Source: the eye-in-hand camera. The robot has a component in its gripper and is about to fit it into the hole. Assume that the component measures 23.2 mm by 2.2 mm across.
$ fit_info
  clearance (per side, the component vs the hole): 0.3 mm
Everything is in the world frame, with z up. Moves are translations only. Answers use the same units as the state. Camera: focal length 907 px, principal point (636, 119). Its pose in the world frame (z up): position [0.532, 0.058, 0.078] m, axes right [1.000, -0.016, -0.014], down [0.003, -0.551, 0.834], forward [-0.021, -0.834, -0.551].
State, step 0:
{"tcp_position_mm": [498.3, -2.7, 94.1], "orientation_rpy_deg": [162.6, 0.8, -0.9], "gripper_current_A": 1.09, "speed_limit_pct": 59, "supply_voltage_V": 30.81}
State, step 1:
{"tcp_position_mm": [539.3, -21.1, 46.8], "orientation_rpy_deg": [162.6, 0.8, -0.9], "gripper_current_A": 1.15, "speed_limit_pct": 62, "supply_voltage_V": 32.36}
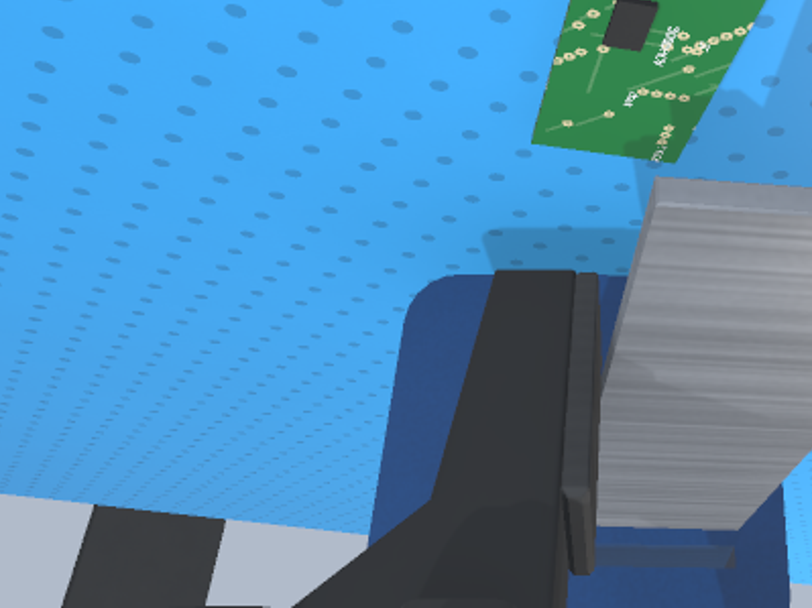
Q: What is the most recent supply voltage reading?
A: 32.36 V
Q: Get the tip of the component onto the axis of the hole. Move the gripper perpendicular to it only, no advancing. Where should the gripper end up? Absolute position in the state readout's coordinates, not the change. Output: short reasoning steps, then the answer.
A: Now at [539.3, -21.1, 46.8]
Move by [-0.2, 0.0, 3.1]
x: 539.3 - 0.2 = 539.1
y: -21.1 + 0.0 = -21.1
z: 46.8 + 3.1 = 49.9
=> [539.1, -21.1, 49.9]
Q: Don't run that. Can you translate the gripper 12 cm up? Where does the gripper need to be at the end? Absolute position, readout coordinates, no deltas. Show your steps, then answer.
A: Now at [539.3, -21.1, 46.8]
Move by [0.0, 0.0, 120.0]
x: 539.3 + 0.0 = 539.3
y: -21.1 + 0.0 = -21.1
z: 46.8 + 120.0 = 166.8
=> [539.3, -21.1, 166.8]
